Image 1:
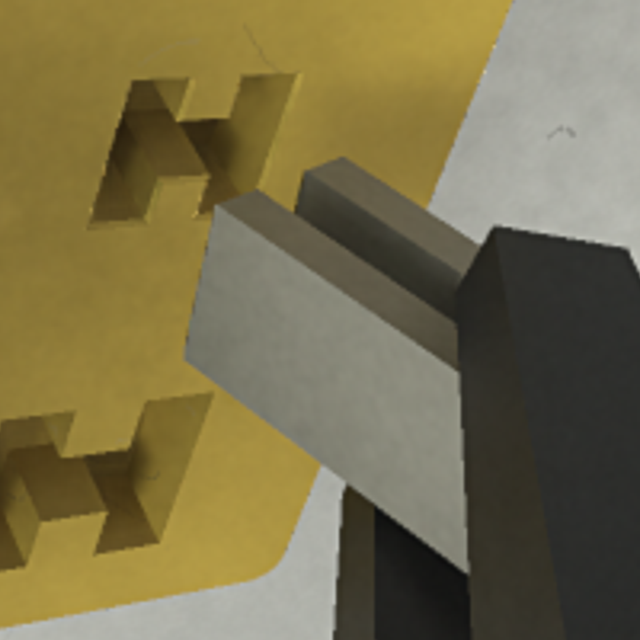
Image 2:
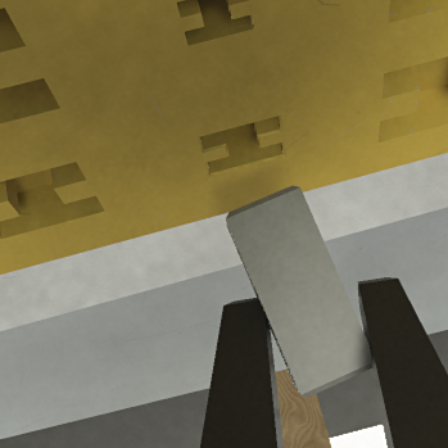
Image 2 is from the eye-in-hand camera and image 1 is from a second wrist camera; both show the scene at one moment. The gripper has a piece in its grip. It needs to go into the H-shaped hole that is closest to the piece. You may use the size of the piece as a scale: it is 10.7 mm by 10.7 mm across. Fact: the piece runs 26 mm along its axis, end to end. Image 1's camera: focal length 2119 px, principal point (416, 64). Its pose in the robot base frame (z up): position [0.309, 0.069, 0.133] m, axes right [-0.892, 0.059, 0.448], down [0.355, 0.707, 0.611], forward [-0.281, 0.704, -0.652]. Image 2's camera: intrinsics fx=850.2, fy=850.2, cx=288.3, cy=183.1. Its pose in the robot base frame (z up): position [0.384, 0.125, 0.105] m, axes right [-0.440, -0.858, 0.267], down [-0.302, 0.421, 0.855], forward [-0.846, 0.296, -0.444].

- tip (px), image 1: (255, 250)
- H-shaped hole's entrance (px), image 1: (195, 151)
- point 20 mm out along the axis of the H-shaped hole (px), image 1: (333, 382)
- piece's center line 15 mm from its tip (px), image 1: (447, 384)
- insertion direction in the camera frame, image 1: [-0.45, -0.61, 0.65]
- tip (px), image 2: (259, 202)
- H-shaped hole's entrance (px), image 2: (243, 147)
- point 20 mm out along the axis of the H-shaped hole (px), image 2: (280, 274)
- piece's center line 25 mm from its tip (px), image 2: (333, 372)
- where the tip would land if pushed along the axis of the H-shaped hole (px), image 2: (243, 147)
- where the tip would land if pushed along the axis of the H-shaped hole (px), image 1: (196, 151)

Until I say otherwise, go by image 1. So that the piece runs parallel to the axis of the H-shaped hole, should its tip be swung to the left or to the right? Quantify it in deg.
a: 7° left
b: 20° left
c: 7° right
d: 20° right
d

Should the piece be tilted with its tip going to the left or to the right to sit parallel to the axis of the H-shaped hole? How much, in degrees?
right, 20°
